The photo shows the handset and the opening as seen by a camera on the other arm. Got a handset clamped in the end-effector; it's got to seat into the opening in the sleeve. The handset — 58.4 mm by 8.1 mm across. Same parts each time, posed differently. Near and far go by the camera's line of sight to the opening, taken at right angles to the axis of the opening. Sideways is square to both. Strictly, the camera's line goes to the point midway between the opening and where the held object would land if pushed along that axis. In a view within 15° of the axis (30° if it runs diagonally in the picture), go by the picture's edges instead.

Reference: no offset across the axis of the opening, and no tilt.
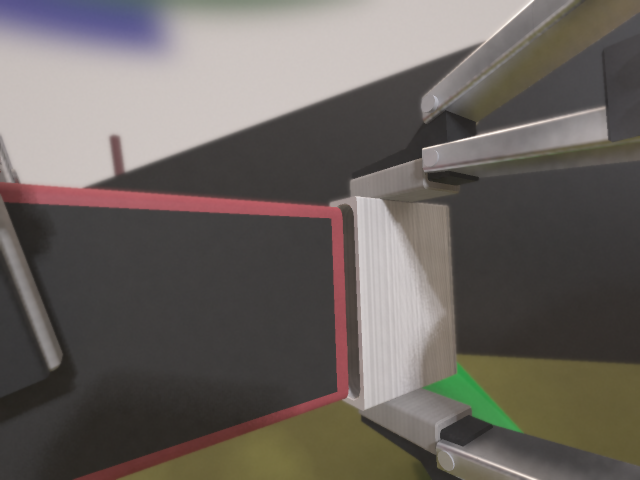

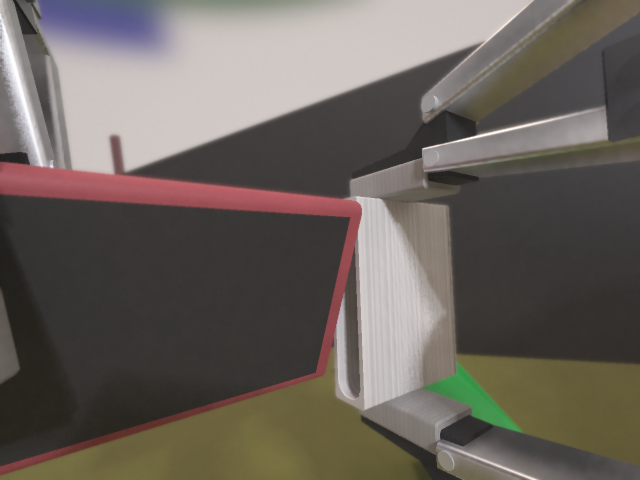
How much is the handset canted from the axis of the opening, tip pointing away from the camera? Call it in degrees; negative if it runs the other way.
2
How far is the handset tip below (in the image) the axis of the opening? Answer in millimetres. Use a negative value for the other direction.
-2.7
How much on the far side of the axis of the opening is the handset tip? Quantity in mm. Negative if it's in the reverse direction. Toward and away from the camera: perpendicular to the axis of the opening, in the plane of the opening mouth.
0.6
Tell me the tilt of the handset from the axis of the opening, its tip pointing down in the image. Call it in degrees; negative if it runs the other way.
0
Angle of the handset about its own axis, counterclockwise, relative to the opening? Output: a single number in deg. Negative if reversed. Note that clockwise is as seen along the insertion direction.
-21
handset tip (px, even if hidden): (336, 292)
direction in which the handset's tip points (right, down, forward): [0.79, 0.01, 0.61]

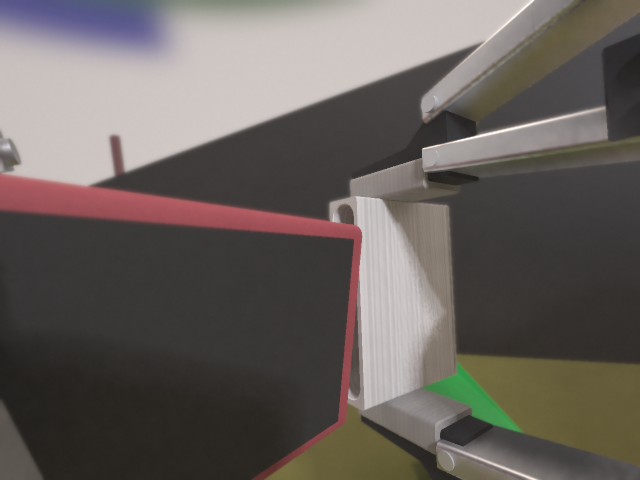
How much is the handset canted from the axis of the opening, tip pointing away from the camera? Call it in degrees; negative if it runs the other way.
17
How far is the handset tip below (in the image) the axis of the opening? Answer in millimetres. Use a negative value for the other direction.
7.0
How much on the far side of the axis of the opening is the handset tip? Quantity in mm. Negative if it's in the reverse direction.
-3.8
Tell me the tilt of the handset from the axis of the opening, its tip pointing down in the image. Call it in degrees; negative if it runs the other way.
-2
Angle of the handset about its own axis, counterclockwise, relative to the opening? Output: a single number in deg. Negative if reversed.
-7
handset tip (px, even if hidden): (344, 324)
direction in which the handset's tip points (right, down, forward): [0.62, 0.04, 0.79]

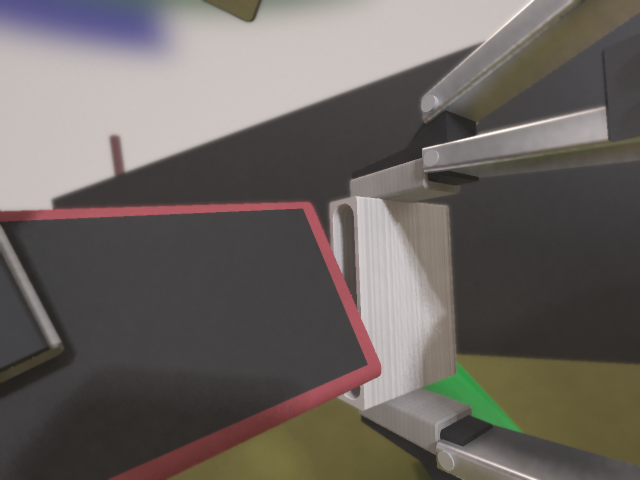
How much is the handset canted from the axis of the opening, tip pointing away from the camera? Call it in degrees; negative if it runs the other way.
0
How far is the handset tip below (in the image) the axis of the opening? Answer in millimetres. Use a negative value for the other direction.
-5.7
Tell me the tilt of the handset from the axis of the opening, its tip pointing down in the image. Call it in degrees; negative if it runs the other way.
-6
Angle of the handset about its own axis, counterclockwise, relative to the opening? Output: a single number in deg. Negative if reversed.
27
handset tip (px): (338, 282)
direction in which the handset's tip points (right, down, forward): [0.80, -0.09, 0.60]

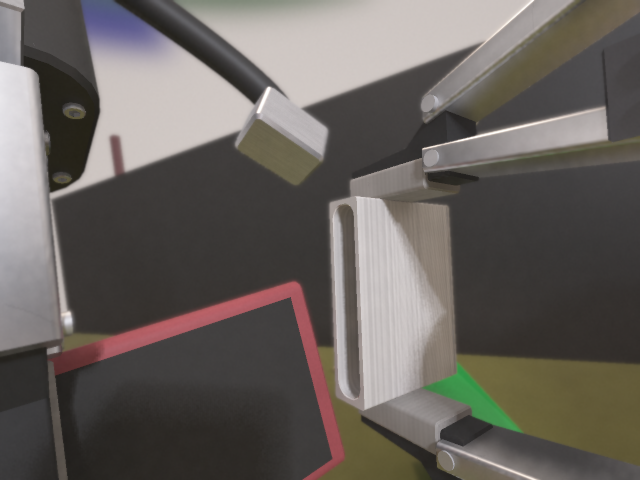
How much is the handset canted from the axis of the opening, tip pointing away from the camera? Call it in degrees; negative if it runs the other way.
-6
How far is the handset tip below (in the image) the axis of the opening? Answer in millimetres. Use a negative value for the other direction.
18.9
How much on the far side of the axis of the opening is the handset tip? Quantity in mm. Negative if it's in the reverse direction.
14.2
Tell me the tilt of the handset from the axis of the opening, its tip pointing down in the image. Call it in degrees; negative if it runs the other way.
-10
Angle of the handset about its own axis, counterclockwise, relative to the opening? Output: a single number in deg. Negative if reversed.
7
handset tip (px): (318, 368)
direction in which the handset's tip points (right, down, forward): [0.82, -0.20, 0.54]

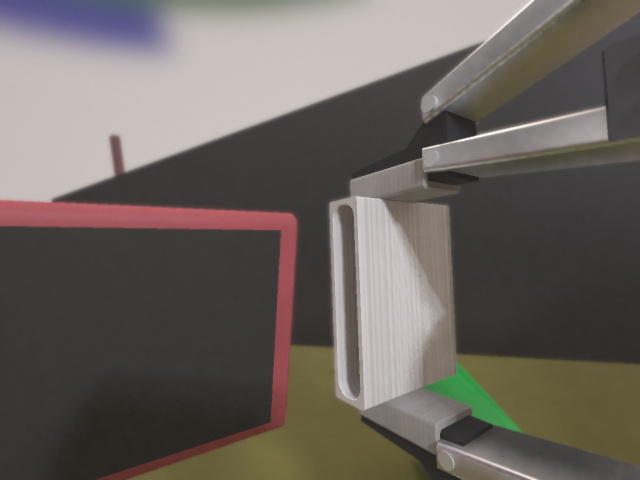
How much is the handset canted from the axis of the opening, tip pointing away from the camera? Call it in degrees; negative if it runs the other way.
-2
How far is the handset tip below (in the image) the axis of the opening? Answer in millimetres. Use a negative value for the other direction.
3.6
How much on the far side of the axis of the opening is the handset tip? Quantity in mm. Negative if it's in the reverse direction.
-1.4
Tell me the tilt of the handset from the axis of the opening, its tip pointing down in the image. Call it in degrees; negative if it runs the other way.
0
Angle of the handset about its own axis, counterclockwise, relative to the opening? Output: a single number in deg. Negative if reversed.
-11
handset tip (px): (286, 321)
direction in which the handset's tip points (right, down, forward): [0.84, 0.00, 0.55]

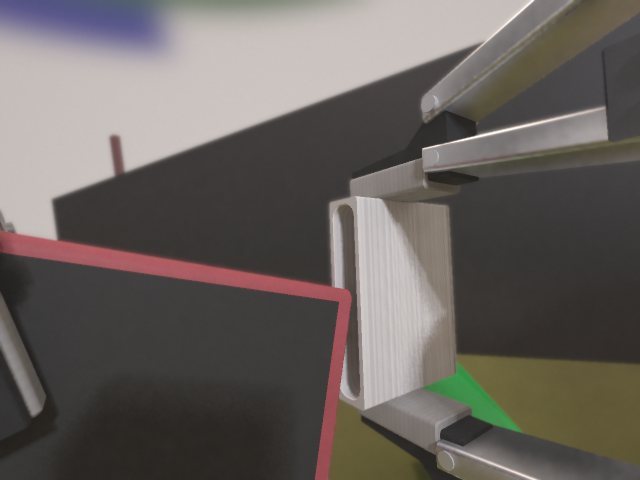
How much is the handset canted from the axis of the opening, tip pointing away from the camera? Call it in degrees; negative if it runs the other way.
-1
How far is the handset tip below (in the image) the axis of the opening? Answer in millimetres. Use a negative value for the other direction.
24.1
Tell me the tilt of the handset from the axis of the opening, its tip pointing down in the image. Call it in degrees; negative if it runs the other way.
13
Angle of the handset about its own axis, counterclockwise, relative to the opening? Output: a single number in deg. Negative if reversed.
0
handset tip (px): (333, 386)
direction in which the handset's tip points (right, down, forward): [0.85, 0.21, 0.48]

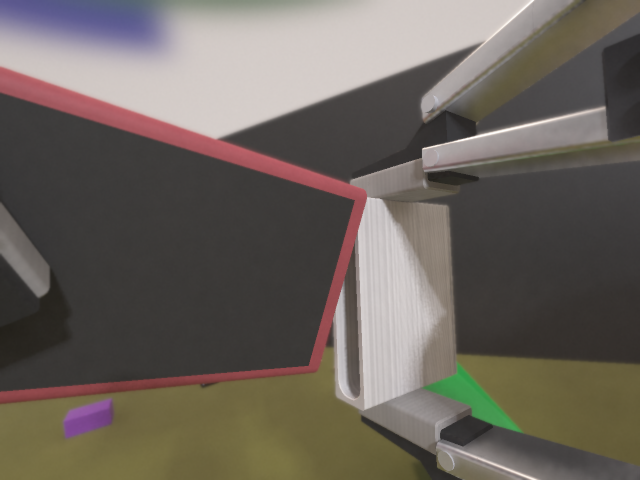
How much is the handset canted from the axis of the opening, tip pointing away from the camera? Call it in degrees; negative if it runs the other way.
3
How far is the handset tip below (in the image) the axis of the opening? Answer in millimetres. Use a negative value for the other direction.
-5.9
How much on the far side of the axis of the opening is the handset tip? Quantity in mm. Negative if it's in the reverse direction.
-2.0
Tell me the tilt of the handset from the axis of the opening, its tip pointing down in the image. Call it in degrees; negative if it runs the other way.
8
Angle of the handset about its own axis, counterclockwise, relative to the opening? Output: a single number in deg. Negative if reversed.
-17
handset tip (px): (336, 281)
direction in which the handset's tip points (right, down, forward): [0.80, 0.15, 0.59]
